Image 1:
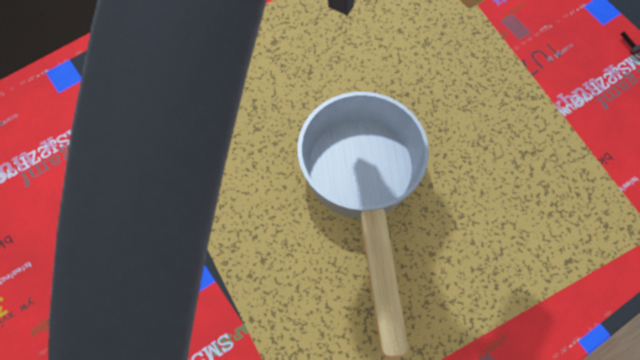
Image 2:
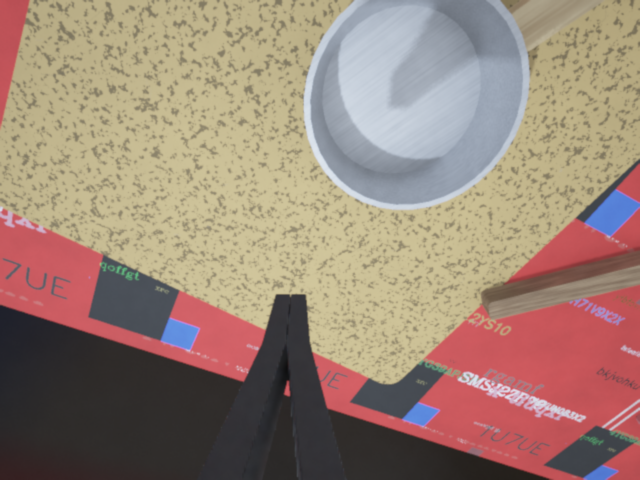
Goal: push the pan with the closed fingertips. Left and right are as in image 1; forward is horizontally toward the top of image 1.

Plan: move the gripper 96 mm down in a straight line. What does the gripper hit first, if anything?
Nothing
